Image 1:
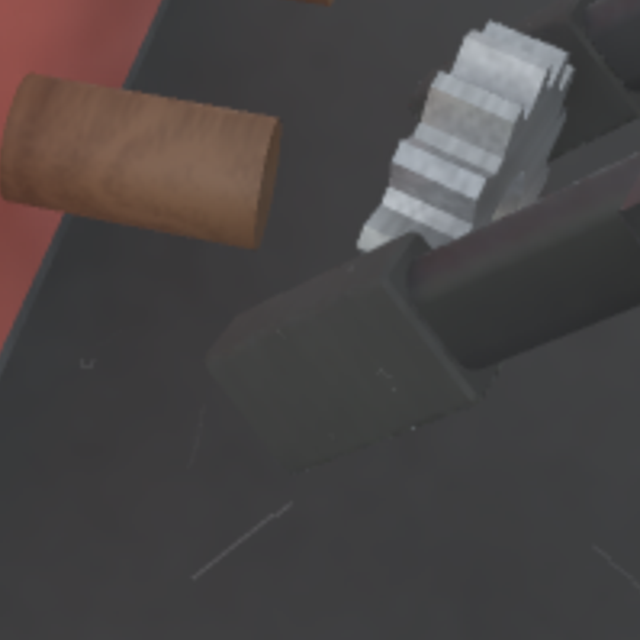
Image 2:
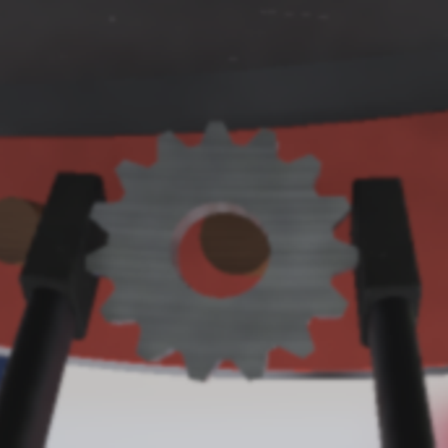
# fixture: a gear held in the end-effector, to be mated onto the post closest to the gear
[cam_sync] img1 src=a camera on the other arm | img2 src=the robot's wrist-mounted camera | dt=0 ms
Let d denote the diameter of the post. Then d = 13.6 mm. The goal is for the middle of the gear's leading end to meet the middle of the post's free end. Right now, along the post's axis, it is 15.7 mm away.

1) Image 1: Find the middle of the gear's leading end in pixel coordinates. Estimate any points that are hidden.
[418, 204]
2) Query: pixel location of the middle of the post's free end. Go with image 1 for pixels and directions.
[267, 183]
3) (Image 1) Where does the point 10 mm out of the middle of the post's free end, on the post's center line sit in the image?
[362, 201]
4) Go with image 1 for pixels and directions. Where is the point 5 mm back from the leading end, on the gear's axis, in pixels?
[464, 225]
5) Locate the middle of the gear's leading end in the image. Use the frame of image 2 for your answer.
[224, 256]
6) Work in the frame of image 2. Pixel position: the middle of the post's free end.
[236, 236]
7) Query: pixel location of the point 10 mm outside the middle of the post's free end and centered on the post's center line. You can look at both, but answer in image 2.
[215, 233]
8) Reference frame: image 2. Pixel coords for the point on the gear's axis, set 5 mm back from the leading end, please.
[221, 252]
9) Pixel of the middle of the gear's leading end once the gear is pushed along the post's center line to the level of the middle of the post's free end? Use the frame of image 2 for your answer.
[258, 259]
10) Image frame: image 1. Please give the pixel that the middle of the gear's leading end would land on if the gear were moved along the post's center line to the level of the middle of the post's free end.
[263, 175]
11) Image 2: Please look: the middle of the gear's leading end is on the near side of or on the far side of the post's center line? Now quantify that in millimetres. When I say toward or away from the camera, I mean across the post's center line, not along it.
near side, 4 mm
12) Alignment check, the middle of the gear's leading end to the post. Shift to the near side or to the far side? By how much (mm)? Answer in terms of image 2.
far side, 4 mm
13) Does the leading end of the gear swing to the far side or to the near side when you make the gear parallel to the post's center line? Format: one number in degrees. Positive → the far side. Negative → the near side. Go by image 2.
-16
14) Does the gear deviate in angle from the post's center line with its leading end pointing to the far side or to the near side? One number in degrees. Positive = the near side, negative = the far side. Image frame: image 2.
-16
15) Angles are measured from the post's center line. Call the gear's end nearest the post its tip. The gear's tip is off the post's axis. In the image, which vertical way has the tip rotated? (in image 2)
Down
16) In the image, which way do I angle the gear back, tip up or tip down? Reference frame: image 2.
Tip up
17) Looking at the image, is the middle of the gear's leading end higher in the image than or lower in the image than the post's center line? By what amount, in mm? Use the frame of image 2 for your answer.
lower, 4 mm
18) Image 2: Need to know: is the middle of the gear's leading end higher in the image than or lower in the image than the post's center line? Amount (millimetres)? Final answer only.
lower, 4 mm
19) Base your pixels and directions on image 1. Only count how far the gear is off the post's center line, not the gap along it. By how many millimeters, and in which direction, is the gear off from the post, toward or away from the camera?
6 mm toward the camera
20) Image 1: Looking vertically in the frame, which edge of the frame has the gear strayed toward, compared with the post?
The top edge
